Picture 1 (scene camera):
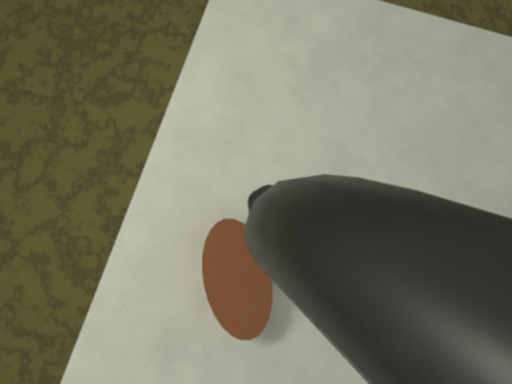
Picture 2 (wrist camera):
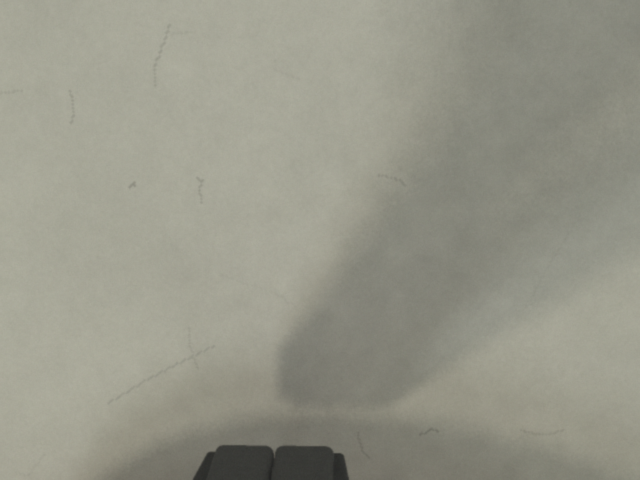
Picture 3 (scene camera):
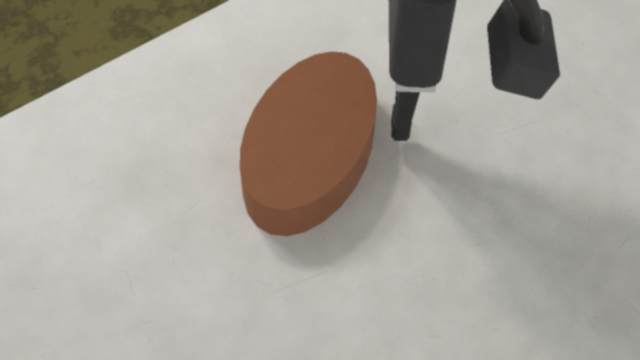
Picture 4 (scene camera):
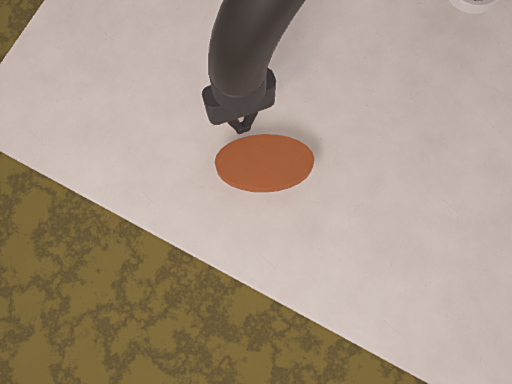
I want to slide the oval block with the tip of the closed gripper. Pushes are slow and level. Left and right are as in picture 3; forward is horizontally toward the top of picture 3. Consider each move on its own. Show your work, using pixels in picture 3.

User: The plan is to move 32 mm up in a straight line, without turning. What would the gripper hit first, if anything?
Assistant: Path of the gripper's tip: [400, 129] to [404, 98]
Height above the table: 15 mm to 47 mm
Nothing is in the way.
Answer: Nothing

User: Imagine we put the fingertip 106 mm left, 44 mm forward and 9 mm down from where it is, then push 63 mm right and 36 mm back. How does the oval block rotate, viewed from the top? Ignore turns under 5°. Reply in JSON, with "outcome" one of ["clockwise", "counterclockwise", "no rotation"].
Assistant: Center of mass: [310, 138]
Path: [252, 90] to [338, 127]
Looking along the push, its line passes 25 mm left of the center of mass.
Pushing on the left turns it clockwise.
Answer: {"outcome": "clockwise"}
